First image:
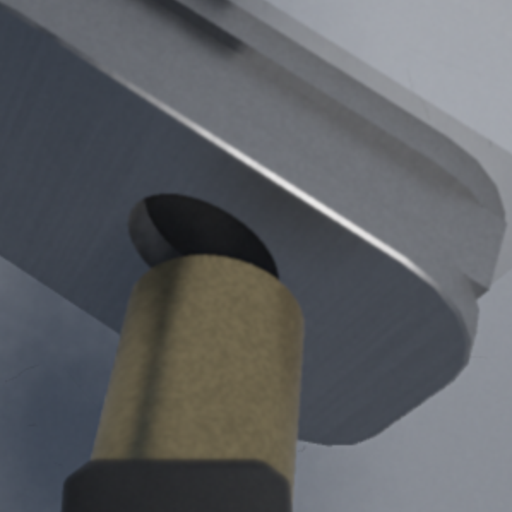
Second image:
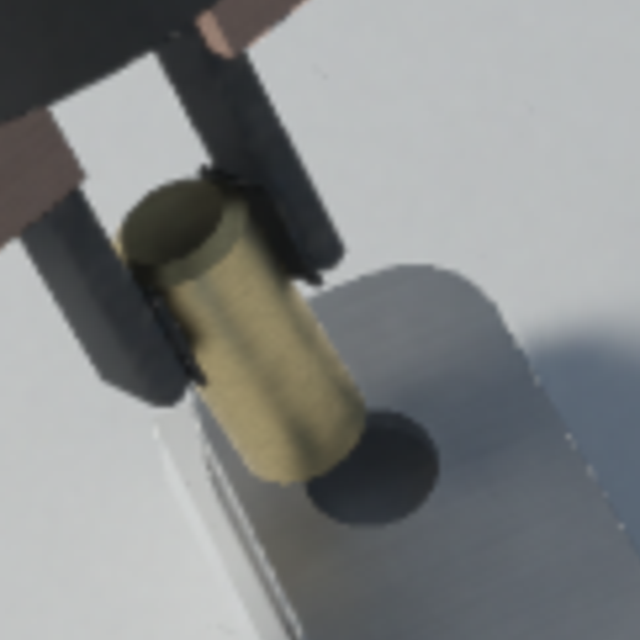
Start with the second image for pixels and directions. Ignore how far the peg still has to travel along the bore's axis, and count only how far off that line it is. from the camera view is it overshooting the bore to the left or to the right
to the left
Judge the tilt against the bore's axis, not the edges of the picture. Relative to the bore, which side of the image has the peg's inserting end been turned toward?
Right
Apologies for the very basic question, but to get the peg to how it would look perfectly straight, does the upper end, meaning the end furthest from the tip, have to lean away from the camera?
No
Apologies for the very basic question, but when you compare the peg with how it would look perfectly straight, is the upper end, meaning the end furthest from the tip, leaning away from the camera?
Yes
